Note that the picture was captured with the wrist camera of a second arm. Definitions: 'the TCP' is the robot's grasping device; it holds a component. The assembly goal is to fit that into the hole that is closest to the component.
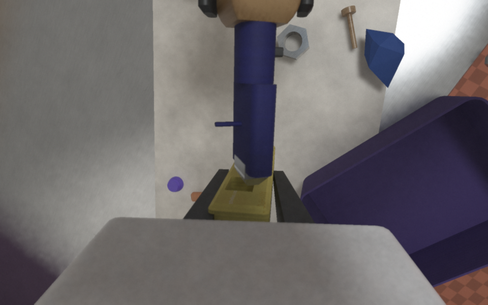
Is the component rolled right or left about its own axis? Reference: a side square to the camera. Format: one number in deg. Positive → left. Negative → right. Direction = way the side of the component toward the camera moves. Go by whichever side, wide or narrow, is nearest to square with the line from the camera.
-19
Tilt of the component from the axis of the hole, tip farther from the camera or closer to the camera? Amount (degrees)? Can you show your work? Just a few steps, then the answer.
If it were straight, the component would be seen about 69° from end-on
It's seen about 68° from end-on
Its rear end leans 69 - 68 = 1° closer to the camera, so its tip points farther from the camera
Answer: 1° farther
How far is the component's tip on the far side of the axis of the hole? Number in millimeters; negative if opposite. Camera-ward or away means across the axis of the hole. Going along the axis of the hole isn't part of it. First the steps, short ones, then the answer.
Tip at [250, 181], hole at [241, 183]
Gap along the axis ≈ 4.4 mm
Pushed straight in, it lands at [249, 191]
Its miss has a component of 7.8 px closer to the camera
Scale that way ≈ 0.87 px/mm
Offset = 7.8 / 0.87 = 9.0 mm
Answer: -9.0
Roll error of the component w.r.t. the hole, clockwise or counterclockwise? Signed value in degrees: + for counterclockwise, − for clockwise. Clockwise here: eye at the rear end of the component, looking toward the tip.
+24
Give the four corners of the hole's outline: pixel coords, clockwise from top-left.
[231, 176], [255, 178], [252, 191], [224, 189]
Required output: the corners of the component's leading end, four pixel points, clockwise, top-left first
[242, 179], [252, 178], [258, 184], [247, 185]
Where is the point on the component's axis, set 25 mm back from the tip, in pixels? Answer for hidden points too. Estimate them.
[252, 121]
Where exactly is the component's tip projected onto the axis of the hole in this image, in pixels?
[241, 174]
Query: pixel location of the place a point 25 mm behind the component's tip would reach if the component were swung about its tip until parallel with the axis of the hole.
[252, 121]
